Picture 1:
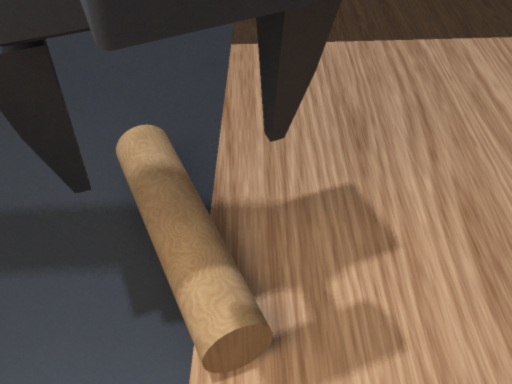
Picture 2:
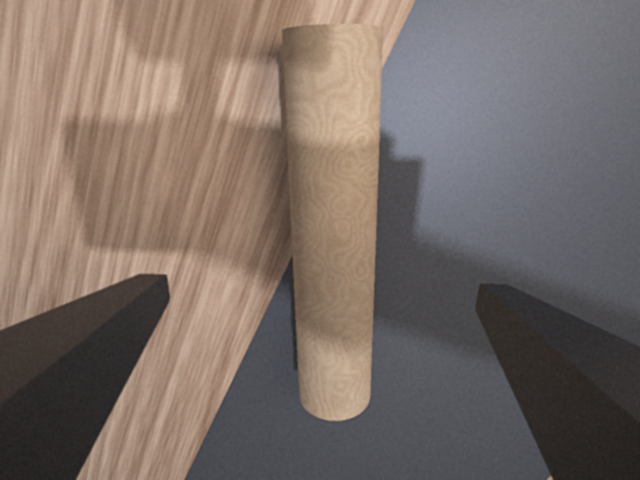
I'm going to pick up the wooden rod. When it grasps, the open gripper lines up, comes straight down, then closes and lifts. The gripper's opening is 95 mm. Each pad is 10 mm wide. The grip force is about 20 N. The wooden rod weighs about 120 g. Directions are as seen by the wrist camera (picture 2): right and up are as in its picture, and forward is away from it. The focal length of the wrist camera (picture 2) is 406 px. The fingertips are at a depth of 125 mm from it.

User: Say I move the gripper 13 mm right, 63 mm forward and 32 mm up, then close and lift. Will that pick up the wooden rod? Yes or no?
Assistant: Yes

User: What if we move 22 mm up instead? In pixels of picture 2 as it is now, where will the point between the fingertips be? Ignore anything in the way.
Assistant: (322, 221)

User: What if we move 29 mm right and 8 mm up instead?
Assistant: (415, 266)

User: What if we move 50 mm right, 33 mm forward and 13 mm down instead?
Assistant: (450, 313)

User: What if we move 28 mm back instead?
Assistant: (323, 305)

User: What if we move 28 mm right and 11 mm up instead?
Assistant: (413, 253)

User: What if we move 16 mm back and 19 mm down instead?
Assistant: (322, 369)

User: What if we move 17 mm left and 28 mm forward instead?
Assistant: (276, 281)
